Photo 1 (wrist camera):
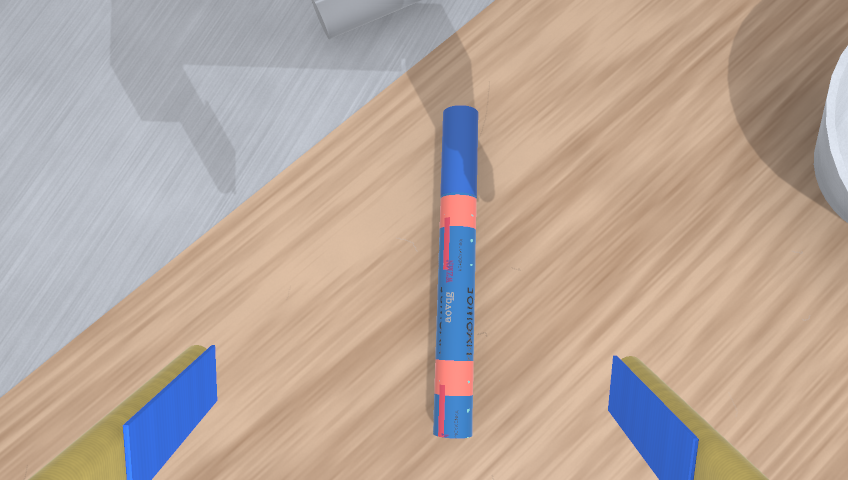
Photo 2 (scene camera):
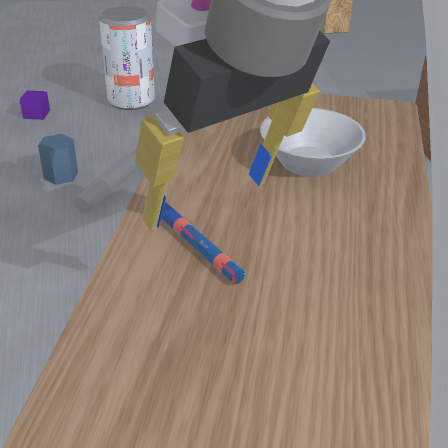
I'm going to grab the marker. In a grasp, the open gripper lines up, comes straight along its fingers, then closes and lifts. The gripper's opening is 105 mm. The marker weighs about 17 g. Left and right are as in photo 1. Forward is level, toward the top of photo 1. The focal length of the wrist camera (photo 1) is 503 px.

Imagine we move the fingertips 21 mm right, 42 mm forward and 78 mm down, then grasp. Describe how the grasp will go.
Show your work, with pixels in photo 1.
Open fingertips: [343, 259] and [584, 266]
Their height above the table: 7 mm
Way in: clear.
The fingers overlap it by 12 mm from their tips.
Width at the pads: 15 mm
Once gripped, the pads press on it head-on.
Weight: about 17 g
Center of mass: [456, 263]
The pads can hold that.
Answer: It's held firmly, and lifts cleanly.

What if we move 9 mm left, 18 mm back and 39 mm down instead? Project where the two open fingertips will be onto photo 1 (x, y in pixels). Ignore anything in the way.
[230, 420] and [542, 428]

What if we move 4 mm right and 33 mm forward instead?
[239, 249] and [615, 260]

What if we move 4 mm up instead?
[210, 374] and [616, 384]
